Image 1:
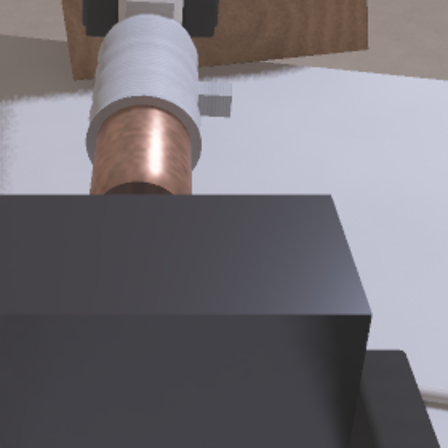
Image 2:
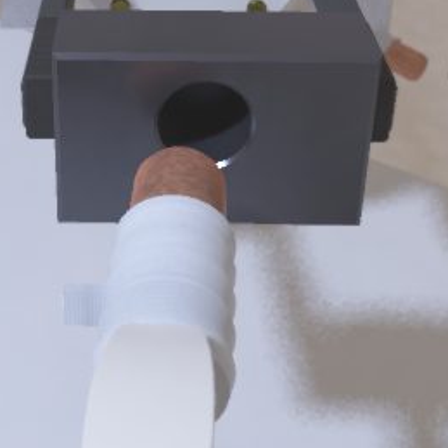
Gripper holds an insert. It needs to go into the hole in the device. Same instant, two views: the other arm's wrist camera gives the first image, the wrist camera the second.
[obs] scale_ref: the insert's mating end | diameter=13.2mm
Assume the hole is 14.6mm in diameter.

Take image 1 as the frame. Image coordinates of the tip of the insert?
(139, 219)
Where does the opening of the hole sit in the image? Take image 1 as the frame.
(108, 274)
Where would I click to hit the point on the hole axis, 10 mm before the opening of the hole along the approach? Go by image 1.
(107, 214)
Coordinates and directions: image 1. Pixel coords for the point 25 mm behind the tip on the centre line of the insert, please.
(145, 107)
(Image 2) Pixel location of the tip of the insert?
(180, 180)
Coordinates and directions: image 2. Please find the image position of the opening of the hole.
(204, 126)
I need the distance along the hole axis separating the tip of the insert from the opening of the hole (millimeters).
12
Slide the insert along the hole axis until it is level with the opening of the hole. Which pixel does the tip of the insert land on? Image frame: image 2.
(178, 139)
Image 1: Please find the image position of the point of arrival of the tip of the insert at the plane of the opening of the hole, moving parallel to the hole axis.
(143, 290)
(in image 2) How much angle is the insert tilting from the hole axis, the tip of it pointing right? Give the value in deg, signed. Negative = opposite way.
+4.5
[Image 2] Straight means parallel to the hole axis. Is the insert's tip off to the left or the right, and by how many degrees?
The right, 4.5°
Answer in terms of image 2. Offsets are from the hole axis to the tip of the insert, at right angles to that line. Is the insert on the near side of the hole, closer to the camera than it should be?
No
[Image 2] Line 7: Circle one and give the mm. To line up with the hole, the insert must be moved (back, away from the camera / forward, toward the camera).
Forward, toward the camera, 2 mm
